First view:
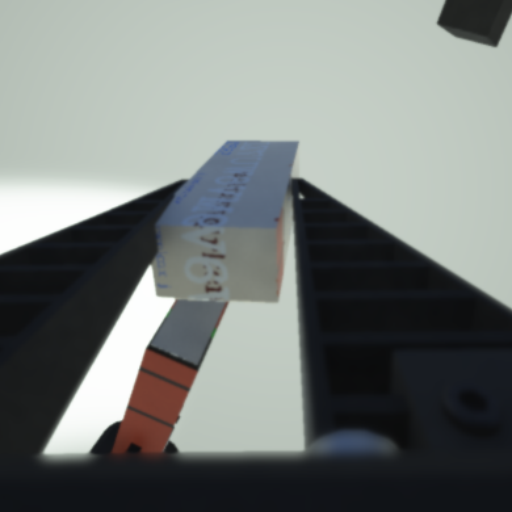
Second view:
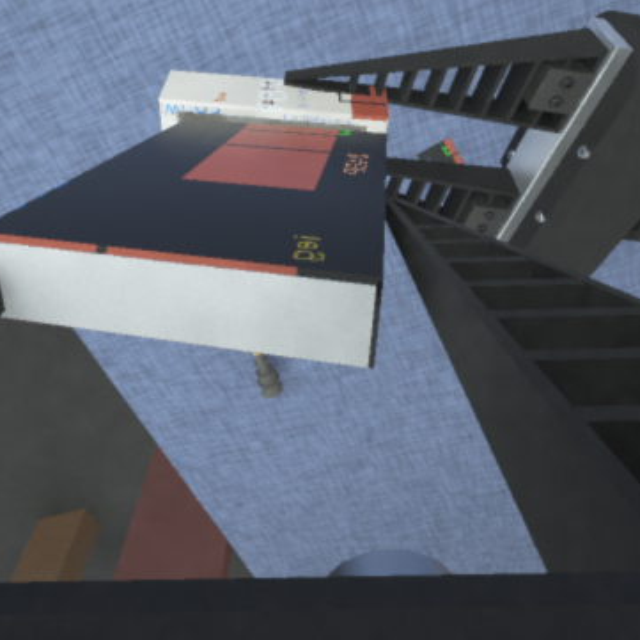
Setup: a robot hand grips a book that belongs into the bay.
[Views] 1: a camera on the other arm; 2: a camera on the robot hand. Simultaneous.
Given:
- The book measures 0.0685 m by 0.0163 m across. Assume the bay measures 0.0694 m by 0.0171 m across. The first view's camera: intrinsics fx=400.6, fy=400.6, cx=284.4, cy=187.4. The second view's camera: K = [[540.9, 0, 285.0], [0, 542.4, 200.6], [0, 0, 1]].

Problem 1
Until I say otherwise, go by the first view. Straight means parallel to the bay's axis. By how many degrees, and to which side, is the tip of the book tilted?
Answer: 19.8° to the right
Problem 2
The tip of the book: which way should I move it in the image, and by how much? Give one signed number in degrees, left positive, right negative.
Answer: 19.8°
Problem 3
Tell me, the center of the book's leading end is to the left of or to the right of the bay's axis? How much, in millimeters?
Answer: 10 mm left
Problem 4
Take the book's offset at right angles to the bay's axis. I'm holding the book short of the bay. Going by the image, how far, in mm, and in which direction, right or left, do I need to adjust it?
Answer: 10 mm, right
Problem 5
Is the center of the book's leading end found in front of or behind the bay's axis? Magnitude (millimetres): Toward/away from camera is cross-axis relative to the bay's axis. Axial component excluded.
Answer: 2 mm in front
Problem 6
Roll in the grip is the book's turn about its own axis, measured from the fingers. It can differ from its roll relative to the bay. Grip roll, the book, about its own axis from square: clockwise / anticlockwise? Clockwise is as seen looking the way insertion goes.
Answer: Clockwise
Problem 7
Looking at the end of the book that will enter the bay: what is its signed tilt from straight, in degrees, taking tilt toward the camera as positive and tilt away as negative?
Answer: 14.9°
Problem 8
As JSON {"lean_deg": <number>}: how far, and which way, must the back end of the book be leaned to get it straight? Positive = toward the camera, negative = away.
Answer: {"lean_deg": 14.9}
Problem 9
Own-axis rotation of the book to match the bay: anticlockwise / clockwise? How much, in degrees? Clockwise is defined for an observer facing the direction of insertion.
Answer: 4.1° clockwise
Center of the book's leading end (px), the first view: (214, 277)
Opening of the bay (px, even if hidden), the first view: (240, 228)
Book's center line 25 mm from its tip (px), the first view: (196, 322)
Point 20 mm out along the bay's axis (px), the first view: (243, 278)
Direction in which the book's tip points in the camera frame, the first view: [0.36, -0.80, -0.49]
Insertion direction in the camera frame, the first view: [-0.02, -0.94, -0.35]
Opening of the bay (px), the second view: (271, 139)
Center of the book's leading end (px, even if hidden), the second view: (282, 148)
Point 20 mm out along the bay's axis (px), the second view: (266, 173)
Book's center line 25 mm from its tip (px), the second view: (267, 168)
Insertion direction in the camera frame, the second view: [0.06, -0.68, 0.73]
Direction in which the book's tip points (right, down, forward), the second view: [0.18, -0.33, 0.93]
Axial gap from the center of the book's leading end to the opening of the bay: 17 mm
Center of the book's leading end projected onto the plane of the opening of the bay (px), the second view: (285, 120)
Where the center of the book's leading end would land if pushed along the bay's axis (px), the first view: (211, 234)
